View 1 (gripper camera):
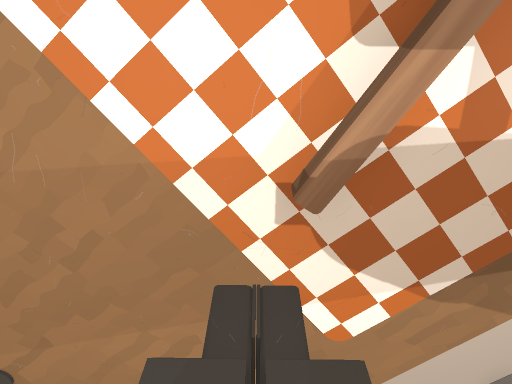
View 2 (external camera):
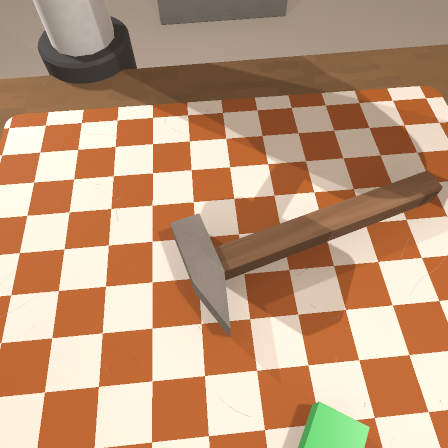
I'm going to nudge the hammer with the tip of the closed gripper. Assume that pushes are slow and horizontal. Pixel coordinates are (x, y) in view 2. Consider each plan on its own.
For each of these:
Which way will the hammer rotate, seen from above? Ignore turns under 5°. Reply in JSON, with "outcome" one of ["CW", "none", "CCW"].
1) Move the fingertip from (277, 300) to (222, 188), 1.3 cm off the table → {"outcome": "CCW"}
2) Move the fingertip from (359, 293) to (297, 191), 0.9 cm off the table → {"outcome": "CCW"}
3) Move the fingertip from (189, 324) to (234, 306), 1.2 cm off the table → {"outcome": "CCW"}
